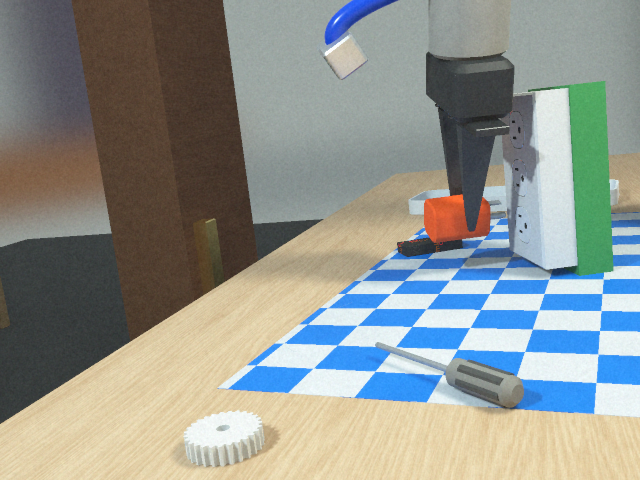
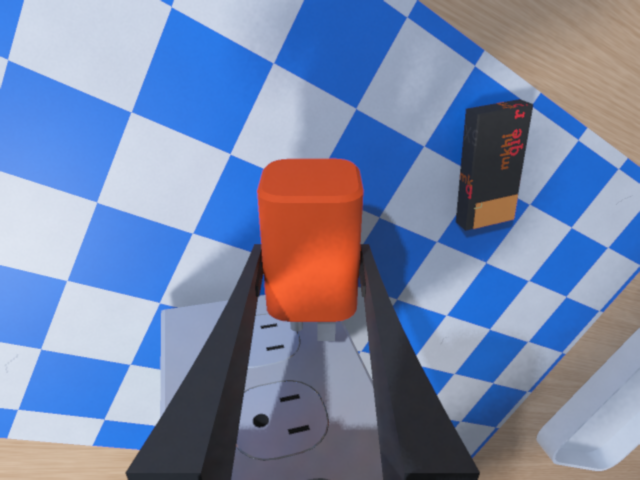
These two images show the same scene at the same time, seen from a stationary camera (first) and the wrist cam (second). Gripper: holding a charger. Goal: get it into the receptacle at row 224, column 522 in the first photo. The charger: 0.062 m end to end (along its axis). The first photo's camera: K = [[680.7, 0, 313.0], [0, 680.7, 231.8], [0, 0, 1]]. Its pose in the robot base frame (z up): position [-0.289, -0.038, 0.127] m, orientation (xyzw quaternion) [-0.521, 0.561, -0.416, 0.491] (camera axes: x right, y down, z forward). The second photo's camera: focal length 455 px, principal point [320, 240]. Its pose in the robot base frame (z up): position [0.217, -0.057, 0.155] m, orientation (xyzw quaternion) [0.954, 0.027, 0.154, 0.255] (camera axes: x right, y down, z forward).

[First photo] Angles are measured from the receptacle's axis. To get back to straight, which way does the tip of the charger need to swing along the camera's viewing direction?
Toward the camera
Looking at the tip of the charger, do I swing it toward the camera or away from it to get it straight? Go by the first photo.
Toward
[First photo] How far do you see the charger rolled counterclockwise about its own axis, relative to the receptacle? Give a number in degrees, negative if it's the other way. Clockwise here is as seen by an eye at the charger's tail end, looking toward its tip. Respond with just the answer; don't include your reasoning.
-16
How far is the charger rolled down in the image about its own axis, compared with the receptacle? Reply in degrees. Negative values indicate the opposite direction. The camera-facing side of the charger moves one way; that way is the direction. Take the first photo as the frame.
+16
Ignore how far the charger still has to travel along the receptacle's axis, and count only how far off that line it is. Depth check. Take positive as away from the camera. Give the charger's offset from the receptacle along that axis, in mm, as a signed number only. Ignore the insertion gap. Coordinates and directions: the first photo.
+17
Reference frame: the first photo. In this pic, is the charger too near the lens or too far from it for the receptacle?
Too far
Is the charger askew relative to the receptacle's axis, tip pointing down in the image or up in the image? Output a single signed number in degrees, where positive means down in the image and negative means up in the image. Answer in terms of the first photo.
0
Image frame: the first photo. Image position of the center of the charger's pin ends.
[502, 211]
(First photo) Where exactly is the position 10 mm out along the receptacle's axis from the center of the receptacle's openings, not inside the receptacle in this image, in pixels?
[510, 226]
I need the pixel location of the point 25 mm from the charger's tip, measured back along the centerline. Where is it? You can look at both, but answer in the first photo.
[472, 215]
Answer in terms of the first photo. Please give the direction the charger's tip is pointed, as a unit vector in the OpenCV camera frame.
[0.99, -0.13, 0.09]
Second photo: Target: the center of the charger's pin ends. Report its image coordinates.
[312, 328]
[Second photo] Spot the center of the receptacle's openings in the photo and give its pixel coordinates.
[259, 338]
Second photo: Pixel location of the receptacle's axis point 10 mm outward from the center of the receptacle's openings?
[258, 319]
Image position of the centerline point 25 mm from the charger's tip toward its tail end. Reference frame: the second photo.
[311, 273]
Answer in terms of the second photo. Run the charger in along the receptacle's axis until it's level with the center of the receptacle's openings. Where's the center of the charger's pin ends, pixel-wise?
[311, 346]
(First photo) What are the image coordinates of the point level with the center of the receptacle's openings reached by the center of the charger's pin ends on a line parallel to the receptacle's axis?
[513, 210]
